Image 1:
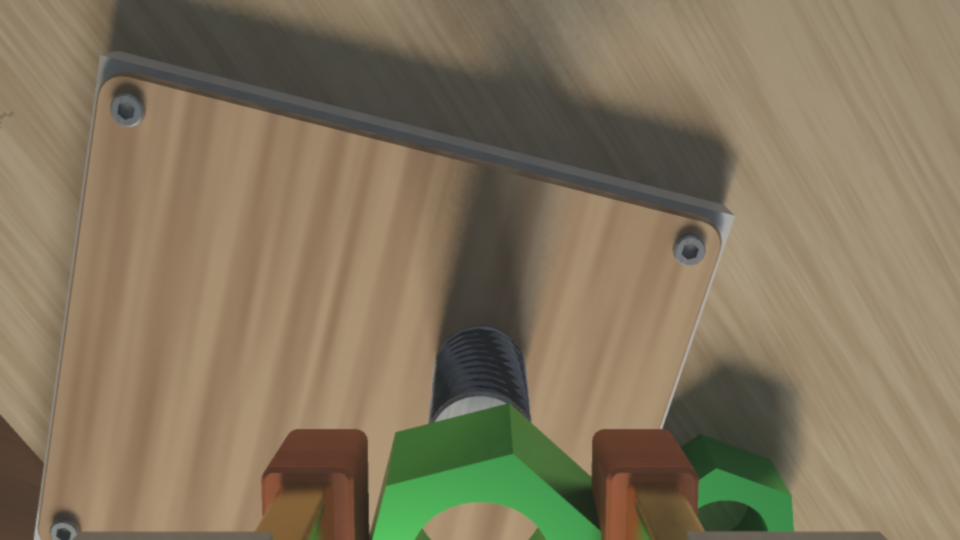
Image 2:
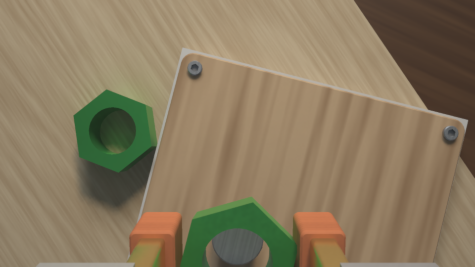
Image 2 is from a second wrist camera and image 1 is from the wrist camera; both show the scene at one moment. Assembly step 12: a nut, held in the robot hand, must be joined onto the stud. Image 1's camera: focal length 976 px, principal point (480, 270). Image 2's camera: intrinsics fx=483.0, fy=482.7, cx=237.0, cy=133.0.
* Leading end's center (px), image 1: (479, 503)
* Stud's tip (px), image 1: (479, 442)
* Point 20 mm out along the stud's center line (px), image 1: (479, 516)
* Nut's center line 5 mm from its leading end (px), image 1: (479, 524)
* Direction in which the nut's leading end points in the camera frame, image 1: [0.00, -0.30, 0.95]
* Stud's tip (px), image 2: (237, 239)
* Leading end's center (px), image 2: (237, 251)
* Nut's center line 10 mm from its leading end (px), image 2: (237, 260)
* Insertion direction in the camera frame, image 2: [0.00, 0.03, 1.00]
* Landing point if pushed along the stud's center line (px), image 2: (237, 239)
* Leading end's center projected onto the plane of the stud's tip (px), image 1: (479, 442)
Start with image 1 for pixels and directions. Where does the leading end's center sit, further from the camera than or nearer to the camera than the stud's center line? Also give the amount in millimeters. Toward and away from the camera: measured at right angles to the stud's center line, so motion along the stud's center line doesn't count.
0 mm
